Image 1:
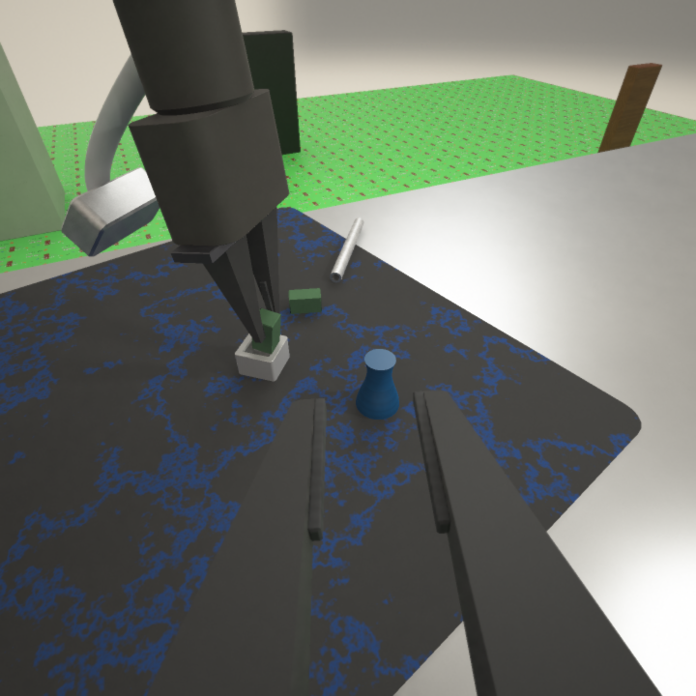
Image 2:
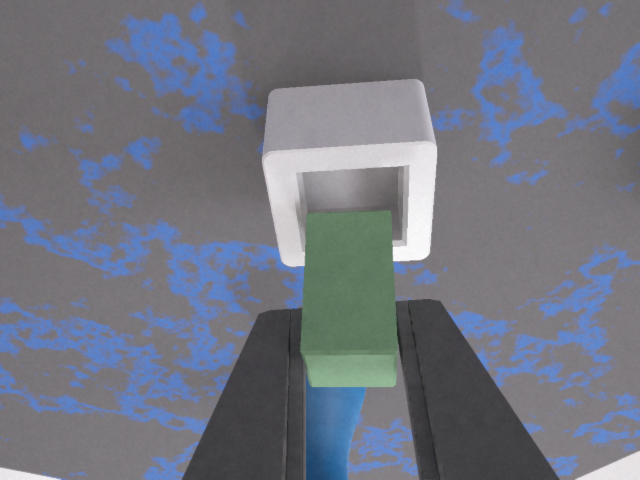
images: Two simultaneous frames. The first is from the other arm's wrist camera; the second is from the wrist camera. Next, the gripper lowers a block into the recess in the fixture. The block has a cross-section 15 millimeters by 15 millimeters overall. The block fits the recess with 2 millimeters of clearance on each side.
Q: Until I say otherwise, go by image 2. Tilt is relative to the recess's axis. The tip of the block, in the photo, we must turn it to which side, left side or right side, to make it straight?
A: left

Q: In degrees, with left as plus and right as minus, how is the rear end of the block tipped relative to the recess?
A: +2°

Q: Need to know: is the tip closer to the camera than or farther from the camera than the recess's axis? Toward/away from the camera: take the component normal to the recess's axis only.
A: farther

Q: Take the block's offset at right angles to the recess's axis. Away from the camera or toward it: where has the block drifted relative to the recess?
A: Away from it

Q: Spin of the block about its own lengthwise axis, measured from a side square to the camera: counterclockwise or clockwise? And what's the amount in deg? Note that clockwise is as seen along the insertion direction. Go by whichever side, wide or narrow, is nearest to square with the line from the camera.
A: counterclockwise, 2°

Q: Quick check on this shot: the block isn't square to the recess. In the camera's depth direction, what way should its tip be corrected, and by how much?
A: Away from the camera, 9°

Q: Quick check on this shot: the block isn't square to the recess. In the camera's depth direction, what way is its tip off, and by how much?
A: Toward the camera, 9°
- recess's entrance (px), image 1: [261, 345]
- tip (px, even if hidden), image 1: [266, 345]
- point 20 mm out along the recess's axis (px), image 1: [257, 323]
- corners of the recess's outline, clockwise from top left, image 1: [255, 334], [278, 339], [268, 355], [243, 350]
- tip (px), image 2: [350, 233]
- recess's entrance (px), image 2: [352, 211]
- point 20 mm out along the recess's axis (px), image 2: [356, 297]
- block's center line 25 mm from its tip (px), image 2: [350, 357]
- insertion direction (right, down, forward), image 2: [0.00, -0.73, 0.69]
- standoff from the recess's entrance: 2 mm
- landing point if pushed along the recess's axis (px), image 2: [350, 227]
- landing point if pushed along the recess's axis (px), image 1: [266, 346]

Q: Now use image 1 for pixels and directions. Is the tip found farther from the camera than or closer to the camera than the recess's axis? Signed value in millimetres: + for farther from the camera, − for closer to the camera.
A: -3
